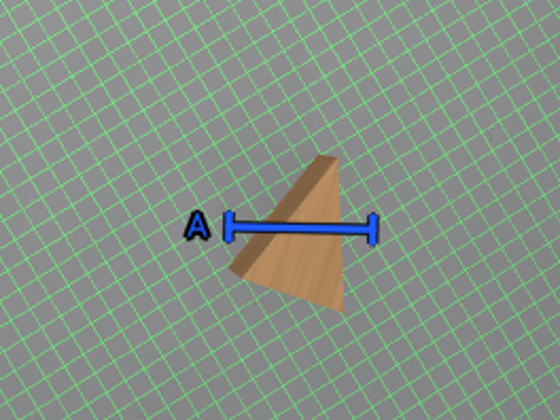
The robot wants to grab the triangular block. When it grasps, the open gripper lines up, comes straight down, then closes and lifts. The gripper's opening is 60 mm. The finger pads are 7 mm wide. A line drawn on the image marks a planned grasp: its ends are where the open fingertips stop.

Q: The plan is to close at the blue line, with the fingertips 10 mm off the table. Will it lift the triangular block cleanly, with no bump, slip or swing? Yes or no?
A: Yes
